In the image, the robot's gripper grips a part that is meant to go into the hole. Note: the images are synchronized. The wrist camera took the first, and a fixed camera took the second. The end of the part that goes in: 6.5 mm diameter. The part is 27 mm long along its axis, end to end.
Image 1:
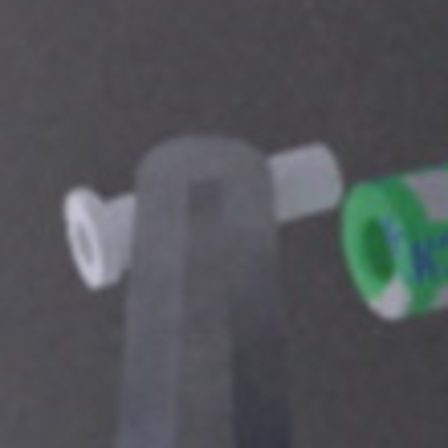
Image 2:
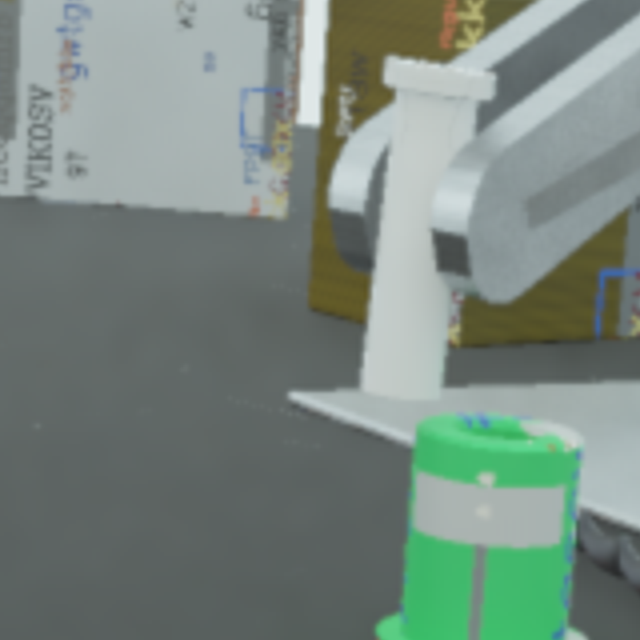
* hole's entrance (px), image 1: (374,251)
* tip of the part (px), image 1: (325,175)
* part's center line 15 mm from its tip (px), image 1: (195,212)
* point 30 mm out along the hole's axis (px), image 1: (99,317)
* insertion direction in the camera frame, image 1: [0.93, -0.16, 0.34]
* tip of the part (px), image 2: (400,392)
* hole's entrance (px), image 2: (500,429)
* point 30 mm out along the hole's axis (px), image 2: (529,71)
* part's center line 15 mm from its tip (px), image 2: (422,213)
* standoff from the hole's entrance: 3 mm
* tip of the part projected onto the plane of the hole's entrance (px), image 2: (397,425)
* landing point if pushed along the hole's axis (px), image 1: (349,170)
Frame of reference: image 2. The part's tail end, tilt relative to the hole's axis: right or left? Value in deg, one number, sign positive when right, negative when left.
+3
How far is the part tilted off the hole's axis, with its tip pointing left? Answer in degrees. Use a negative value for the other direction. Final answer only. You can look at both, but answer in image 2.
+3
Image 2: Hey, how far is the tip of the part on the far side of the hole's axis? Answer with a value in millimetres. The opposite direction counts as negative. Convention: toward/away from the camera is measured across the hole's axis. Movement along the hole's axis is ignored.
-2
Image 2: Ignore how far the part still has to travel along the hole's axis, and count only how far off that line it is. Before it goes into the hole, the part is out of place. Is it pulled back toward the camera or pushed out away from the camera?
Pulled back
